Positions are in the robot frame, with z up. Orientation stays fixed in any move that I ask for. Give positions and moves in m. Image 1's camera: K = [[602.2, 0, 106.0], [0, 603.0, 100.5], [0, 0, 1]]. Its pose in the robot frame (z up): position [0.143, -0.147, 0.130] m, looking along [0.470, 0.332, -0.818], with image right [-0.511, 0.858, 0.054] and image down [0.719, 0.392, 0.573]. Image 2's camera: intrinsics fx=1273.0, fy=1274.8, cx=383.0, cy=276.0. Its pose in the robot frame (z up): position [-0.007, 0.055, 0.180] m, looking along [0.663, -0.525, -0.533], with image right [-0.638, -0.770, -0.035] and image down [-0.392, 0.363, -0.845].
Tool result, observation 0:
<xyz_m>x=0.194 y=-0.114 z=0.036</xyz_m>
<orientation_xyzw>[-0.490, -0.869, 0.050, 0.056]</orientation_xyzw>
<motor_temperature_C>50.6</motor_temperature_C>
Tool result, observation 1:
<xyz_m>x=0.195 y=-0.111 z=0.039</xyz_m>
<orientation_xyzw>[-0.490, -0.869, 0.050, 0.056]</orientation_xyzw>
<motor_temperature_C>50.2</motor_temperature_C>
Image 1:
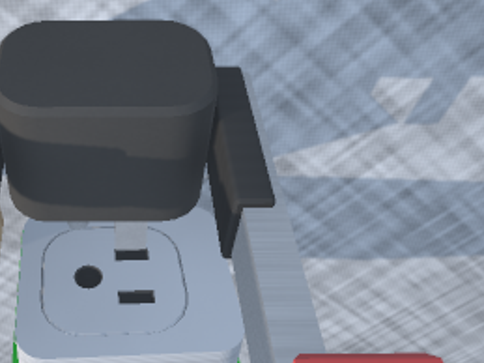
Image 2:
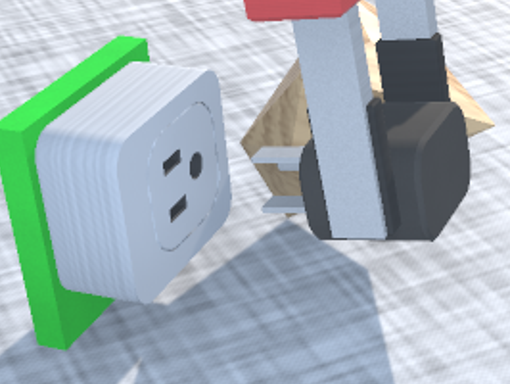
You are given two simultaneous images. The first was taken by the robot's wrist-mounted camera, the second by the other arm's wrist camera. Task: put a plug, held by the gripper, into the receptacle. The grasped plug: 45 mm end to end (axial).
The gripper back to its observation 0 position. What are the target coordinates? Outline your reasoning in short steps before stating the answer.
Now at x=0.195 y=-0.111 z=0.039
Move by x=-0.001 y=-0.003 z=-0.003
x: 0.195 - 0.001 = 0.194
y: -0.111 - 0.003 = -0.114
z: 0.039 - 0.003 = 0.036
So: x=0.194 y=-0.114 z=0.036
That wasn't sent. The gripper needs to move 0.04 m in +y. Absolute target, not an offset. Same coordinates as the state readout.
x=0.195 y=-0.071 z=0.039
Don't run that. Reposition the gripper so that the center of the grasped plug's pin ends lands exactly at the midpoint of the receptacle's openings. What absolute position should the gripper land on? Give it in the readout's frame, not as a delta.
x=0.213 y=-0.098 z=0.035
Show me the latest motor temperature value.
50.2 C
